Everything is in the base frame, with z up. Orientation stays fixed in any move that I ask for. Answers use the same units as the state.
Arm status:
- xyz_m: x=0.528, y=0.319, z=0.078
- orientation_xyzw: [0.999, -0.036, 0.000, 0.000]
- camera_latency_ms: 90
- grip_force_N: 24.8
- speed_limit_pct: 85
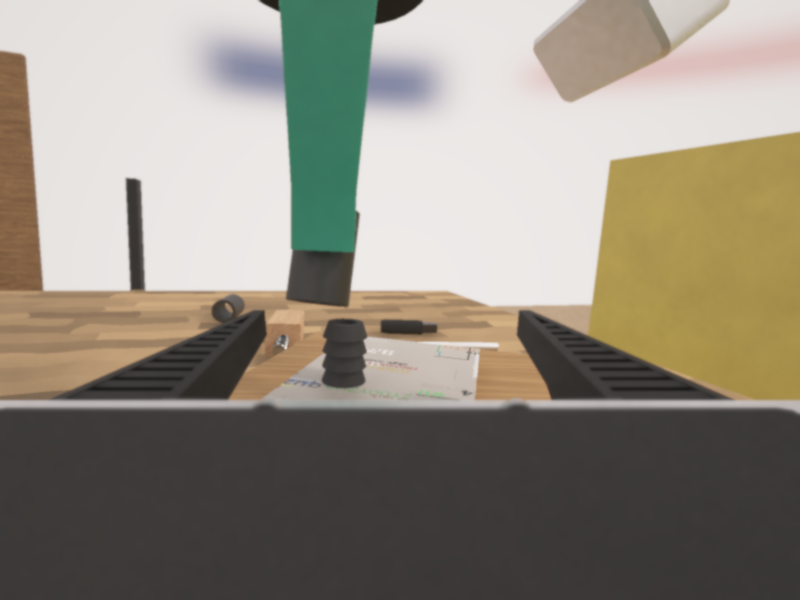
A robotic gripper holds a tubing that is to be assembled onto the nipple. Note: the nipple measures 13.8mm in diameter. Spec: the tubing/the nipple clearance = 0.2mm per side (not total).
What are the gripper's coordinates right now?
x=0.528, y=0.319, z=0.078

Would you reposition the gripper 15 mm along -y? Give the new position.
x=0.528, y=0.304, z=0.078
